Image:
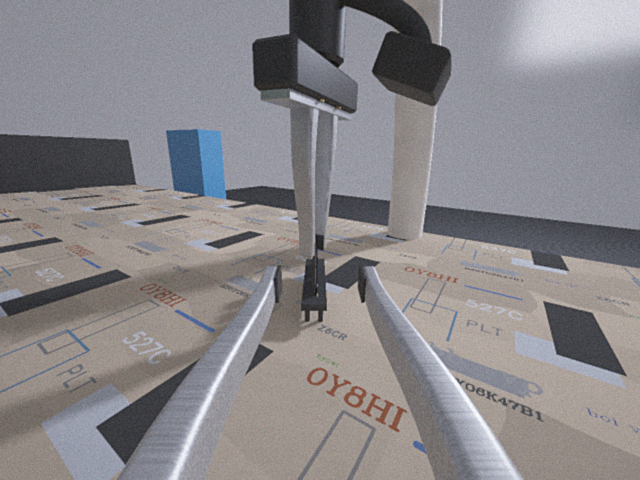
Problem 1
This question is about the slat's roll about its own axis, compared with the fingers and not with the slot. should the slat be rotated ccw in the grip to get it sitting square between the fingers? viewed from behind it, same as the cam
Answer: no
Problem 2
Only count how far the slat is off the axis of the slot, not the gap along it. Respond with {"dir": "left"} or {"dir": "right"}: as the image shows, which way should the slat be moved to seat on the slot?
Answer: {"dir": "right"}
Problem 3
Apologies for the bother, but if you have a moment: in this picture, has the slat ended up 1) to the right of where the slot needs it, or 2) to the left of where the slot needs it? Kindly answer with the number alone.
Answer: 2
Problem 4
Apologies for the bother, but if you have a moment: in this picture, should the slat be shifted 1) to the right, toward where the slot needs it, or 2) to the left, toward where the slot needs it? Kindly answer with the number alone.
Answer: 1
